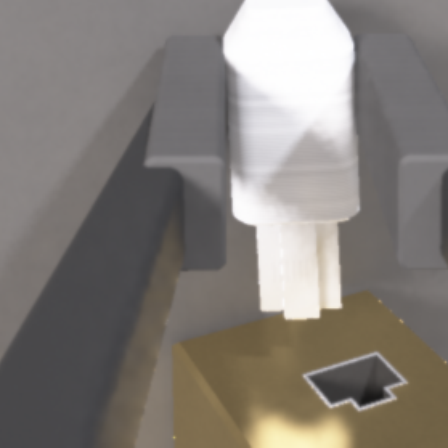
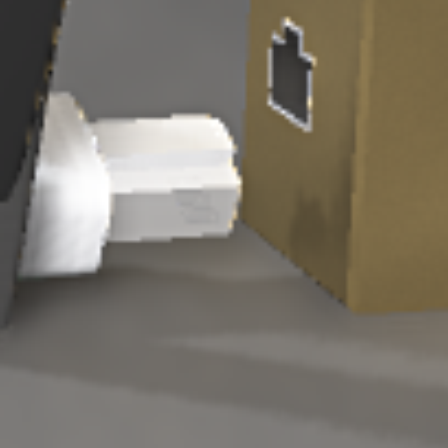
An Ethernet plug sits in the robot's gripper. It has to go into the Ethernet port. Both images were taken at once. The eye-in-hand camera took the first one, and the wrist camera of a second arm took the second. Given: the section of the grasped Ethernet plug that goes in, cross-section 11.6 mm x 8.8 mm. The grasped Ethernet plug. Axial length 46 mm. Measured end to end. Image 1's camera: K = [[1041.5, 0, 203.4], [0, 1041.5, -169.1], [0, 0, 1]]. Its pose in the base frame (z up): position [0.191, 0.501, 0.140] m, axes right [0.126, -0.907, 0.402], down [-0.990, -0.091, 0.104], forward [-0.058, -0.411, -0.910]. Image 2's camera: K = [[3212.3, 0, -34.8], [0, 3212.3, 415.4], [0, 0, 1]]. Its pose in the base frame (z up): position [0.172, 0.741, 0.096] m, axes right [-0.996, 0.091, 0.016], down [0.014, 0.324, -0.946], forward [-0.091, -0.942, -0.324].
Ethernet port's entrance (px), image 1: (354, 378)
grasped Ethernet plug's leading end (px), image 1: (299, 297)
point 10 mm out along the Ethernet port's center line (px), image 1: (354, 313)
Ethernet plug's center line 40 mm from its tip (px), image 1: (287, 38)
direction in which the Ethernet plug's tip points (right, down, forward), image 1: [0.06, 0.99, 0.14]
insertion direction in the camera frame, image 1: [0.01, 0.99, 0.12]
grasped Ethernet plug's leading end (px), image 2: (219, 174)
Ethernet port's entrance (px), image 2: (290, 81)
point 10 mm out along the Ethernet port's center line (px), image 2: (200, 85)
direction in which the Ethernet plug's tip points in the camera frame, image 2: [0.96, -0.08, 0.27]
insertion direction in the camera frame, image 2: [0.97, -0.06, 0.23]
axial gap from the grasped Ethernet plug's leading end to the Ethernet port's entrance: 9 mm
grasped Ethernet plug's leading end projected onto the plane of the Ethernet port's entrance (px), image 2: (300, 170)
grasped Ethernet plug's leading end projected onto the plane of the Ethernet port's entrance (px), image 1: (299, 353)

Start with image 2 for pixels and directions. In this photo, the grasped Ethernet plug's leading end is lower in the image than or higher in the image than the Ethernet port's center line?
lower

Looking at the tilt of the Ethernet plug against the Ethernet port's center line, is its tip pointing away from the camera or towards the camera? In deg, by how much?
away, 2°

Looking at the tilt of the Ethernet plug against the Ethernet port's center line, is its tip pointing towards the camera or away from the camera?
away

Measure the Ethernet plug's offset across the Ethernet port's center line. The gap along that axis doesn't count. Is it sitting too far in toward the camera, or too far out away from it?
Too far in toward the camera

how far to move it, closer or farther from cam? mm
farther, 2 mm

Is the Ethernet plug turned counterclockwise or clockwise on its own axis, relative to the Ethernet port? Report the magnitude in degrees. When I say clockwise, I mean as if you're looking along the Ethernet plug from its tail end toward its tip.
clockwise, 25°

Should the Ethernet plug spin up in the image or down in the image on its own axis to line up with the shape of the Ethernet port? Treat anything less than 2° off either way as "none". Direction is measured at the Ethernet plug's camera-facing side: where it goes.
up
